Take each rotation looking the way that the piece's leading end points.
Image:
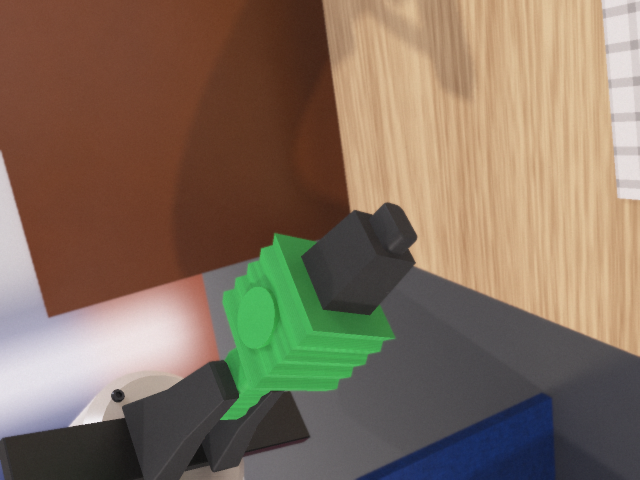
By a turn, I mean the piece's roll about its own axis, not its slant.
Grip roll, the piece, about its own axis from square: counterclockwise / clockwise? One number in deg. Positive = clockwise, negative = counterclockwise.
-8

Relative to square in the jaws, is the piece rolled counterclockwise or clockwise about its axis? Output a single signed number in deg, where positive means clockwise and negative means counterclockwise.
-8
